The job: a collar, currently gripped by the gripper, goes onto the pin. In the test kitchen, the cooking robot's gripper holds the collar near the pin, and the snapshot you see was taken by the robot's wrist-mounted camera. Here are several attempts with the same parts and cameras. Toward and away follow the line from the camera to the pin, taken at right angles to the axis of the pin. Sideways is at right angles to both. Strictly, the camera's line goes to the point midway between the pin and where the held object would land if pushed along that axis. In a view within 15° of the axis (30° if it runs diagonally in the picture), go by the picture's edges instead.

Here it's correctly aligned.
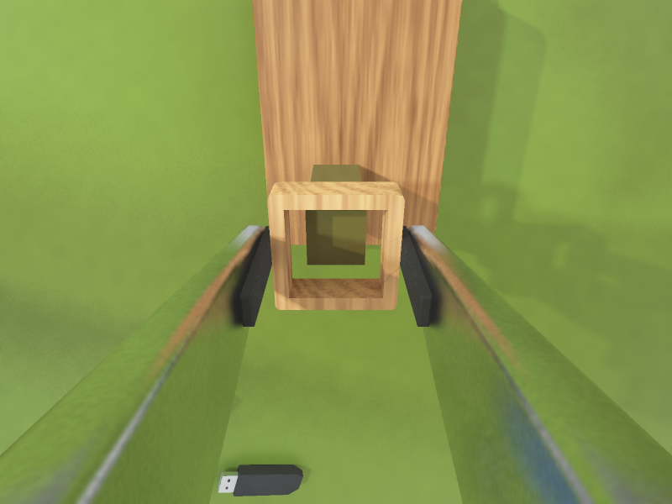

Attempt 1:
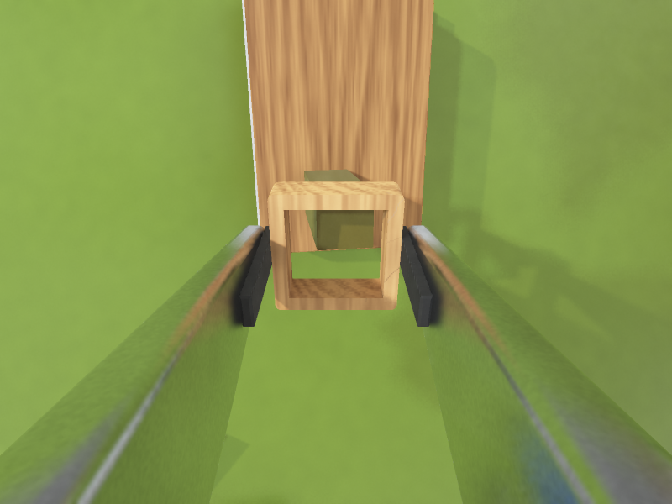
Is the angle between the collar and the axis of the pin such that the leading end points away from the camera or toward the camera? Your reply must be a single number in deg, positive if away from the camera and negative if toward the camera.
-3

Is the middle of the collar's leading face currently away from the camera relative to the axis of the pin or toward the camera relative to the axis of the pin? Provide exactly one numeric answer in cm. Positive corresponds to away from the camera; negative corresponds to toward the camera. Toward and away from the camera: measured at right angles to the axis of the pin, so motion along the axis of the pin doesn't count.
0.16

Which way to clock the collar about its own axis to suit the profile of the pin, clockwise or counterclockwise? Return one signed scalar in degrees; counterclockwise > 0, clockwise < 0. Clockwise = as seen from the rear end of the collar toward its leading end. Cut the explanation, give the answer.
0

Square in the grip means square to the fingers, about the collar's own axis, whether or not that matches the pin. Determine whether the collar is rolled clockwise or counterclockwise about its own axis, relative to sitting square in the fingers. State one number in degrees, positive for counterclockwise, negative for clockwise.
0

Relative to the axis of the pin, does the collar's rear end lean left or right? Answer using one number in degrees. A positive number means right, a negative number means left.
-11
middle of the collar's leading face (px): (336, 238)

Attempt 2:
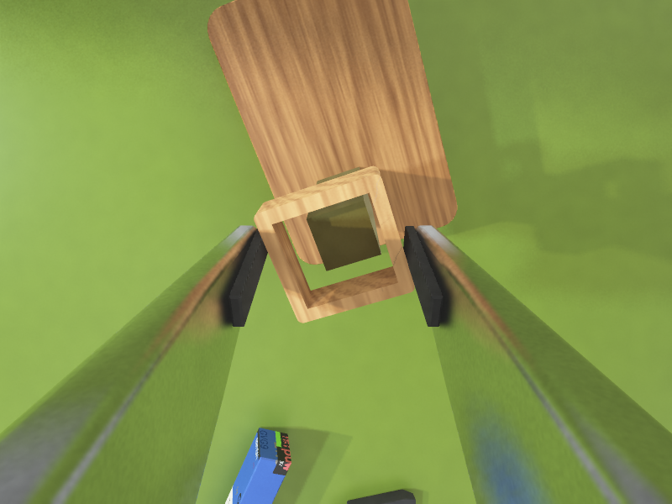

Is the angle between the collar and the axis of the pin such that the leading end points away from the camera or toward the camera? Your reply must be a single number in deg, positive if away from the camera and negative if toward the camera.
0

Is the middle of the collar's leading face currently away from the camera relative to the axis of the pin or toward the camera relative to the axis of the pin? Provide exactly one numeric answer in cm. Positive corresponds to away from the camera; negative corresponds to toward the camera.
0.04

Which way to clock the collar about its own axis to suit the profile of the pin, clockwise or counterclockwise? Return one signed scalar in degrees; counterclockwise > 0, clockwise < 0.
0

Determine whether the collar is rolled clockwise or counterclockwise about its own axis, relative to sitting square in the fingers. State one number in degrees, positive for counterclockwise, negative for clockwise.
19

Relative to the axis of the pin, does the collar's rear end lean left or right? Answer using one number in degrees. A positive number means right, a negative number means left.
0
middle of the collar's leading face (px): (337, 239)
